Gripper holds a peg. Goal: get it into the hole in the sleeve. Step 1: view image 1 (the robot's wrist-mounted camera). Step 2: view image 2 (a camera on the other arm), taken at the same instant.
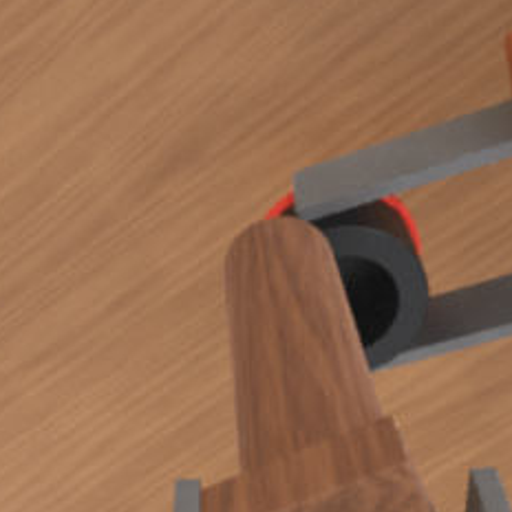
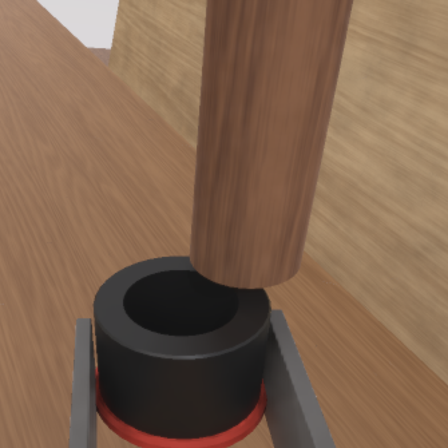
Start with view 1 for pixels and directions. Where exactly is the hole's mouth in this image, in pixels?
[344, 305]
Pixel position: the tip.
[278, 269]
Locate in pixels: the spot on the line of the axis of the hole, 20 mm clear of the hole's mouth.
[354, 354]
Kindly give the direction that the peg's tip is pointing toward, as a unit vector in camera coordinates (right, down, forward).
[0.06, -0.56, 0.83]
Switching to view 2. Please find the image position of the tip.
[244, 256]
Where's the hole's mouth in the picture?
[179, 300]
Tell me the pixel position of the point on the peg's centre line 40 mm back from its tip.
[272, 44]
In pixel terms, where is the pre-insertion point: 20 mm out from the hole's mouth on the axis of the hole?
[182, 206]
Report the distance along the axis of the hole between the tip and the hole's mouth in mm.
3.0 mm
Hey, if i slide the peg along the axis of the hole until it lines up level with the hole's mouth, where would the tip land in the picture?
[242, 269]
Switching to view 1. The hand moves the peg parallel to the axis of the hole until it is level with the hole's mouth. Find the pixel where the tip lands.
[277, 262]
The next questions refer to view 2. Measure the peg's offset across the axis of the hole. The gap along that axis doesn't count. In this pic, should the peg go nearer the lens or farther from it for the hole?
Nearer
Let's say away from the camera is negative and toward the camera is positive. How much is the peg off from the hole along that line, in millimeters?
-11.8 mm
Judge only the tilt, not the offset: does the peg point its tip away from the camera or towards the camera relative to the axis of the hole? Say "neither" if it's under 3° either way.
neither
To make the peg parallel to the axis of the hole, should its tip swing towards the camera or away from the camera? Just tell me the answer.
Towards
